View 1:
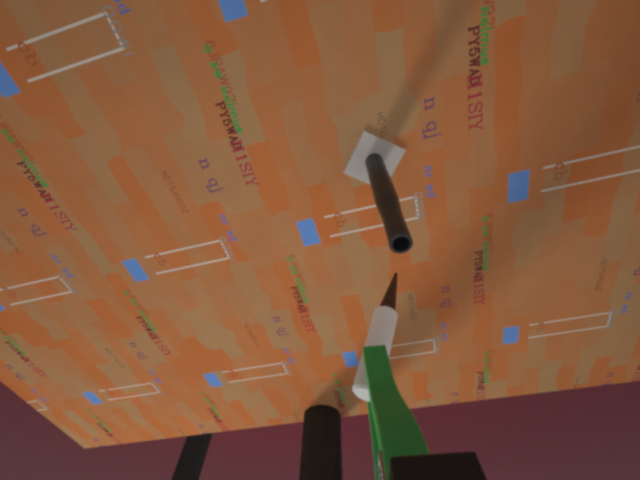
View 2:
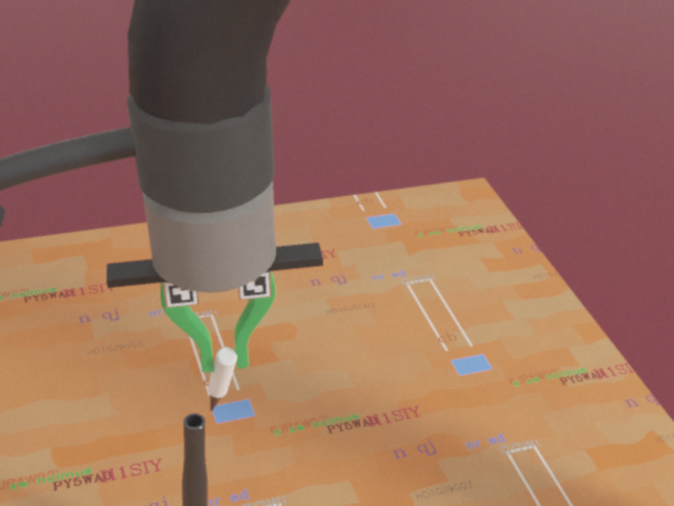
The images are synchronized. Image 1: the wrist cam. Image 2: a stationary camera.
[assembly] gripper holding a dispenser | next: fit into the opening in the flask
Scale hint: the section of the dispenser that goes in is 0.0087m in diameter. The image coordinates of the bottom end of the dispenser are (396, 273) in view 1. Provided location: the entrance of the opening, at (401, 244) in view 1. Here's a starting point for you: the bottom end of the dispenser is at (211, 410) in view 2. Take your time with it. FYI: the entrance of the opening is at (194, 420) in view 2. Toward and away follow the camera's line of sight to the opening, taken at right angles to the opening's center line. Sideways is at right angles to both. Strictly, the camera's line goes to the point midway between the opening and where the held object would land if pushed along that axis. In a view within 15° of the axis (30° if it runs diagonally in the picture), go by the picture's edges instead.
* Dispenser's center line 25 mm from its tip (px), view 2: (216, 392)
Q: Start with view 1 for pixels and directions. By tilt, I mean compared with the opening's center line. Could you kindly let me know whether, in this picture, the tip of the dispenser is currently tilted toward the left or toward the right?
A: The tip is tilted toward the right.
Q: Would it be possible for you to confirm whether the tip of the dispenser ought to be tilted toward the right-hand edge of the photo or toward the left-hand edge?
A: It ought to be tilted toward the left-hand edge.
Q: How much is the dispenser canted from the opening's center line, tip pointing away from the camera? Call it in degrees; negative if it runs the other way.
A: -0.2
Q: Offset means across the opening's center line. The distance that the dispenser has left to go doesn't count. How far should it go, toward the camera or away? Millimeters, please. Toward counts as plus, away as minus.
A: +8.6 mm
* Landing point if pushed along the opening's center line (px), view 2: (211, 425)
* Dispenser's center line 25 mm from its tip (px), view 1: (387, 307)
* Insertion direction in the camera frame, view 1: [0.03, -0.53, 0.85]
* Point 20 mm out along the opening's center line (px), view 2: (194, 398)
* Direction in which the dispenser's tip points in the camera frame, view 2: [-0.22, 0.54, 0.81]
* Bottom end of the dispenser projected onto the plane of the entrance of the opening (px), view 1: (392, 259)
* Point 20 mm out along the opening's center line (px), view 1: (407, 264)
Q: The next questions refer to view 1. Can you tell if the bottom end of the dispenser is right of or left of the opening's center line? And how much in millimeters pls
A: Left, 7.3 mm
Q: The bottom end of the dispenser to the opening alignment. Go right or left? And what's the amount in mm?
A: Right, 7.3 mm
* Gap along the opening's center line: 14.1 mm
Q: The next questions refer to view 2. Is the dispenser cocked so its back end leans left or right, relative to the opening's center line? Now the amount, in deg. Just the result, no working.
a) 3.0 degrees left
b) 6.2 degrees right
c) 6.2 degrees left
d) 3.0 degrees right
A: b
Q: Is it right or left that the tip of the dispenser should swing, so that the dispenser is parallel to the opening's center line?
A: Right
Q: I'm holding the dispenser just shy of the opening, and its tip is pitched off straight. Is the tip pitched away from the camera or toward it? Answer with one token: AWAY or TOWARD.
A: AWAY
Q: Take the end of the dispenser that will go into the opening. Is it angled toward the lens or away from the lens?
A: Away from the lens
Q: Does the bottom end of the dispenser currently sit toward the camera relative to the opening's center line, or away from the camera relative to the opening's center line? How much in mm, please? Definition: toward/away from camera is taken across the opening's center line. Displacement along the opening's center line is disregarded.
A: Toward, 4.2 mm
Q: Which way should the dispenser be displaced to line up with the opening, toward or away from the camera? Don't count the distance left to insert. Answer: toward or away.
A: away
